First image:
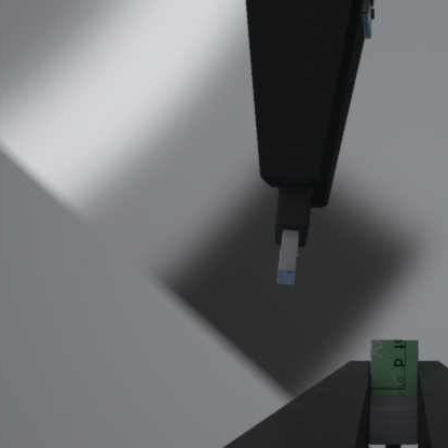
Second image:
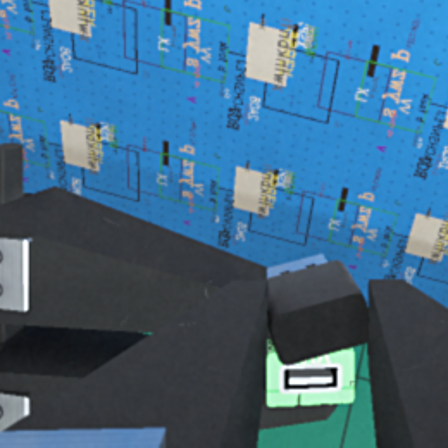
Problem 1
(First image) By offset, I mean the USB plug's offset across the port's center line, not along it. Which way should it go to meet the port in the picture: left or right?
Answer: Right
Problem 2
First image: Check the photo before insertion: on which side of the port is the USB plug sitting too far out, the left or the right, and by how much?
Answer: The left, 30.1 mm
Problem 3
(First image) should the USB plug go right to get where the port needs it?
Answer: yes
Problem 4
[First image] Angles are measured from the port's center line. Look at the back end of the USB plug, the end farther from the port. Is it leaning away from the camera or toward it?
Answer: Away
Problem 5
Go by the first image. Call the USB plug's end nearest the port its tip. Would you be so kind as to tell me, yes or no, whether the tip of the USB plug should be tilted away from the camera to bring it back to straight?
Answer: Yes
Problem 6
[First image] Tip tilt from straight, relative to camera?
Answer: 6° toward the camera.
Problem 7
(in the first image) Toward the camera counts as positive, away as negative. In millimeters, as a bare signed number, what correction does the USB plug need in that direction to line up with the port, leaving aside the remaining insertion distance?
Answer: -0.9
